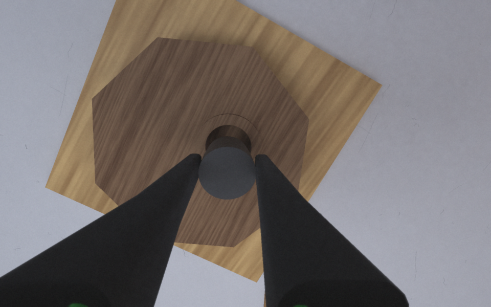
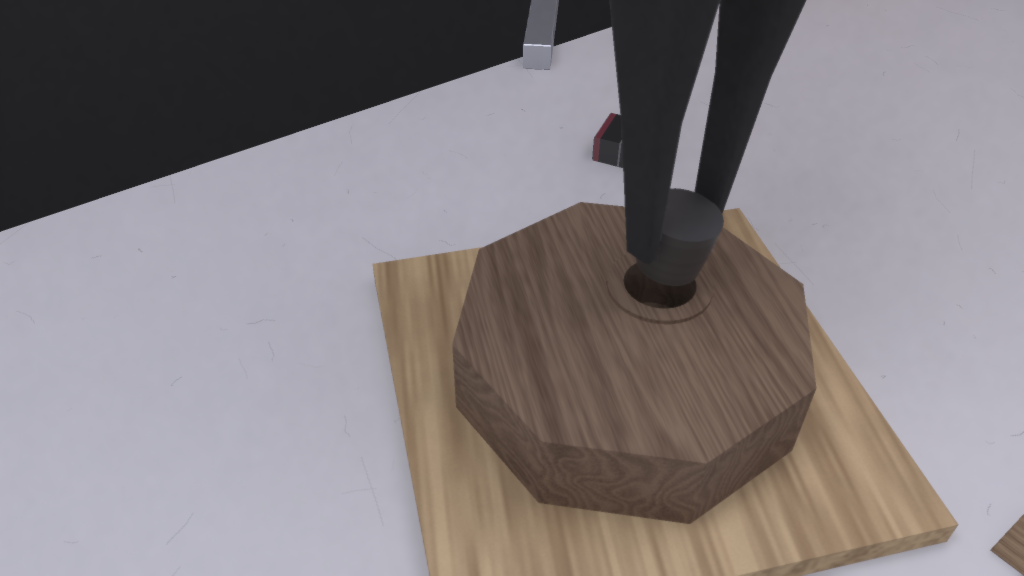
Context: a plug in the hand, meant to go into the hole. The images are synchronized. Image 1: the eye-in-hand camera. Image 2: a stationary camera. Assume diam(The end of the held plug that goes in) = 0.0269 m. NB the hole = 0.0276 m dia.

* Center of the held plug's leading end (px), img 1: (227, 156)
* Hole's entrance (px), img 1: (228, 147)
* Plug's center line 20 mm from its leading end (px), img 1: (227, 170)
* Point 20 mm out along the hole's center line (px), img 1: (226, 157)
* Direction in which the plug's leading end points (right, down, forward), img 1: [-0.05, -0.36, 0.93]
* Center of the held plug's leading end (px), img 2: (667, 263)
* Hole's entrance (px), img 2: (659, 283)
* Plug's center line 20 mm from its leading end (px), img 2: (680, 222)
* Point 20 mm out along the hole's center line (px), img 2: (666, 243)
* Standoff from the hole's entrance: 11.4 mm
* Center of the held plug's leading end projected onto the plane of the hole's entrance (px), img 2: (663, 285)
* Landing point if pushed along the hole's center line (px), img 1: (228, 150)

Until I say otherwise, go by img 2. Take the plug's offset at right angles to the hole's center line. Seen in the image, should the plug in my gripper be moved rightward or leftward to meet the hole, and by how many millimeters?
Leftward, 1.6 mm

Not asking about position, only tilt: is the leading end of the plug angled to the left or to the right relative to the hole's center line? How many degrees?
Left, 6°

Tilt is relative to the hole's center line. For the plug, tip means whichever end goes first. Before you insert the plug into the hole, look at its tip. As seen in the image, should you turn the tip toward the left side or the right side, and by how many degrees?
The right side, 6 degrees

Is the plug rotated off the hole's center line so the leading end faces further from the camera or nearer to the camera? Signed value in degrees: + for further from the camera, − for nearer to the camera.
0

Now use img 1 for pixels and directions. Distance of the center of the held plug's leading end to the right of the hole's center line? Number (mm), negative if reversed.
+0.4
